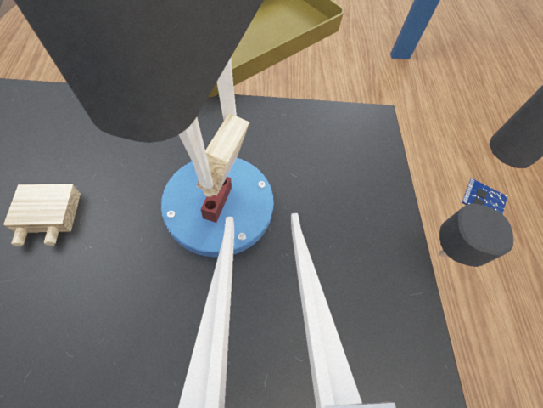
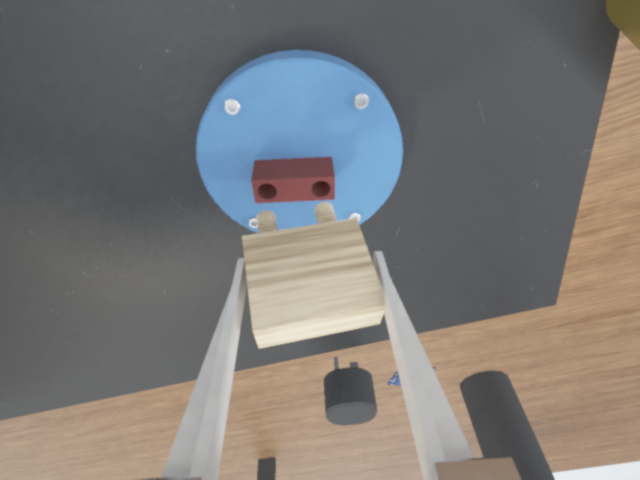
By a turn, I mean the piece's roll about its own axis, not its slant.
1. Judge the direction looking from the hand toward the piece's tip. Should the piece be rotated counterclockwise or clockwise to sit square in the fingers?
Counterclockwise

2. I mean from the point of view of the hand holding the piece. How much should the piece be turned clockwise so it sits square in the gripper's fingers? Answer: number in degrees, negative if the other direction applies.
-2
